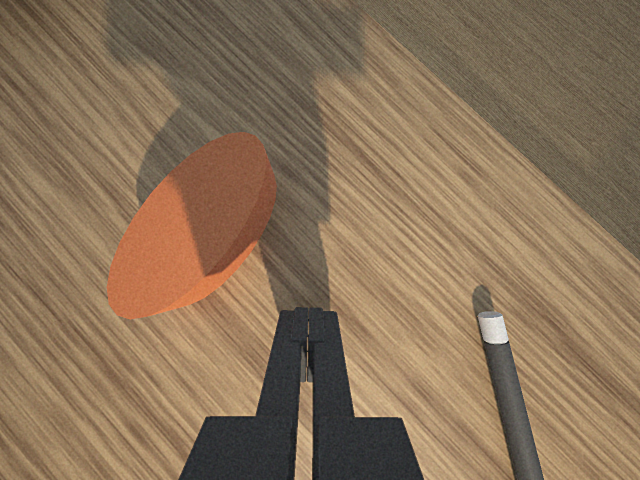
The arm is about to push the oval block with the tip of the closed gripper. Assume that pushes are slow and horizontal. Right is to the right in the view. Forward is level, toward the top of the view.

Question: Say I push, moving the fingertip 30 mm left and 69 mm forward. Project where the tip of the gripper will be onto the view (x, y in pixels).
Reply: [249, 184]

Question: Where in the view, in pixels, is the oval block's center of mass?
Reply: [207, 227]

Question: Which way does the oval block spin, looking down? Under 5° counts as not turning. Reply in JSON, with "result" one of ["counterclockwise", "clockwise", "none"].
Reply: {"result": "counterclockwise"}
